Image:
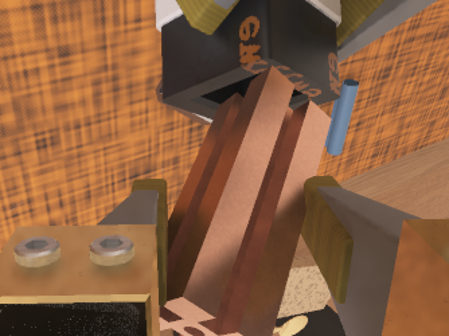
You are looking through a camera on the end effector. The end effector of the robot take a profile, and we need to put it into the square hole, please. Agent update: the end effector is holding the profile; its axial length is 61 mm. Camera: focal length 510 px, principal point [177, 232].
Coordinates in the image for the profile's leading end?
[273, 112]
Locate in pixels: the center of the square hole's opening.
[251, 99]
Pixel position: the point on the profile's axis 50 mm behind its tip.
[211, 283]
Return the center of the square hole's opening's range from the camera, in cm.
14.6 cm
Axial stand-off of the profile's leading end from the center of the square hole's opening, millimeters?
8.4 mm
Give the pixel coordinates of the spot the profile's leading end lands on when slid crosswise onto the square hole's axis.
[252, 128]
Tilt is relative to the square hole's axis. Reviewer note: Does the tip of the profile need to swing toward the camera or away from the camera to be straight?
The tip needs to swing 28° toward the camera.
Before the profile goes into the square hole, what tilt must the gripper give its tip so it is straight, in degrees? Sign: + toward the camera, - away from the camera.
+28°
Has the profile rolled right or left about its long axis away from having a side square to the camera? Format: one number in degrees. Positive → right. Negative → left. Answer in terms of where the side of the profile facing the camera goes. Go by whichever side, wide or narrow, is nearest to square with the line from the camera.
29
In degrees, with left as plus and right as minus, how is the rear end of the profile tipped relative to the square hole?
+16°
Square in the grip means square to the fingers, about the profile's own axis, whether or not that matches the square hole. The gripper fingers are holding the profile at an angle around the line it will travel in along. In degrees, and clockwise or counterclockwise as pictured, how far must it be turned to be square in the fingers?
35 degrees, counterclockwise
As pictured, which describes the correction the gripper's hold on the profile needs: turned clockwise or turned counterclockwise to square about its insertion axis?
It needs to be turned counterclockwise.
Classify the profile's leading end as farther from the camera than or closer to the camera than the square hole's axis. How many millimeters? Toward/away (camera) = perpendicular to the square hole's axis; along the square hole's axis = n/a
Closer, 11.8 mm
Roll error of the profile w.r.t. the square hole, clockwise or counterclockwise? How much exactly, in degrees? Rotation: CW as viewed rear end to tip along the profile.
Counterclockwise, 14 degrees
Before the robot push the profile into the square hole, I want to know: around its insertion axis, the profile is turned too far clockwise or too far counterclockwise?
Too far counterclockwise
